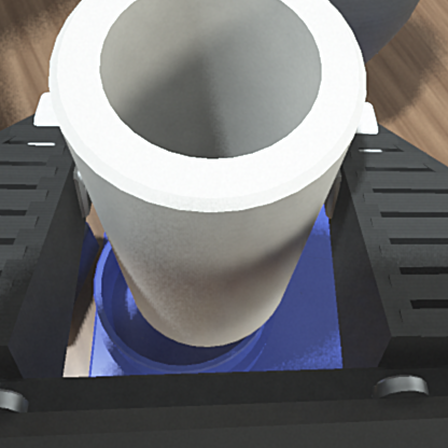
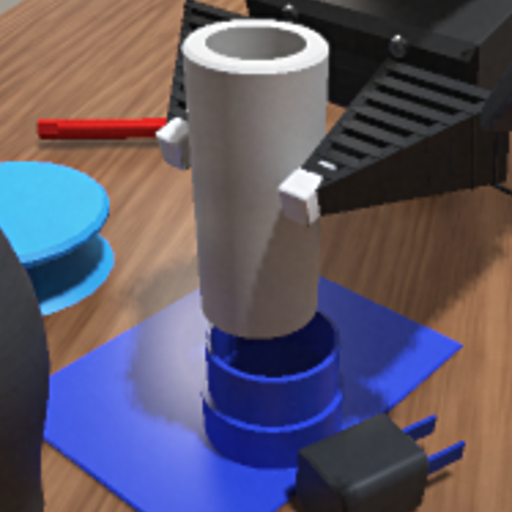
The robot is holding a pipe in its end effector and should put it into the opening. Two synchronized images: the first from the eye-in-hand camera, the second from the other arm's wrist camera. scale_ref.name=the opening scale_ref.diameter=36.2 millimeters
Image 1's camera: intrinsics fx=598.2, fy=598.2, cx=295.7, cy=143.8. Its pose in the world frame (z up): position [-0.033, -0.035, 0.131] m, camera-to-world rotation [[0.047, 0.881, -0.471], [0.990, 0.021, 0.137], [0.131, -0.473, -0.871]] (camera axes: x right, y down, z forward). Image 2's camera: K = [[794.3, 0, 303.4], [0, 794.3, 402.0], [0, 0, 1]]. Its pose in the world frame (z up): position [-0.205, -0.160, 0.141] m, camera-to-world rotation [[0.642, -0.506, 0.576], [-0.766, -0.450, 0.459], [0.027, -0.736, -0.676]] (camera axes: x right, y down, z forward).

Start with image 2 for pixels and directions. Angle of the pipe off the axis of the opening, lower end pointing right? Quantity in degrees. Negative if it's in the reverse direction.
0
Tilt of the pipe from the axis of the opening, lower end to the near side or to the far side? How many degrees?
0°
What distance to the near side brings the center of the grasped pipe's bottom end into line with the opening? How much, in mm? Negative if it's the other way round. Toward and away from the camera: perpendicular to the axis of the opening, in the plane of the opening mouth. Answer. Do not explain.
3
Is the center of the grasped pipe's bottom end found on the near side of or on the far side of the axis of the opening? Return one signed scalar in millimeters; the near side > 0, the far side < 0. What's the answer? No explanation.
-3
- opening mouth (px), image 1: (187, 278)
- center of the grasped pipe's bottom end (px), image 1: (209, 264)
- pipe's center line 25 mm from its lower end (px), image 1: (210, 220)
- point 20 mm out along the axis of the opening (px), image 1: (184, 248)
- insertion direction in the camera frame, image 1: [-0.13, 0.47, 0.87]
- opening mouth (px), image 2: (272, 336)
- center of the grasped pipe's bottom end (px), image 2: (259, 302)
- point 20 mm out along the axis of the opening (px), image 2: (273, 277)
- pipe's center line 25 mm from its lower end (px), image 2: (258, 224)
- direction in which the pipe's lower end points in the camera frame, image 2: [-0.03, 0.74, 0.68]
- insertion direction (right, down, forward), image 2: [-0.03, 0.74, 0.68]
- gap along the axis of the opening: 10 mm
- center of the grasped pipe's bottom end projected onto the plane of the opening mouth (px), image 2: (259, 329)
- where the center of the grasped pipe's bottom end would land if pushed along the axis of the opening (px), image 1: (209, 277)
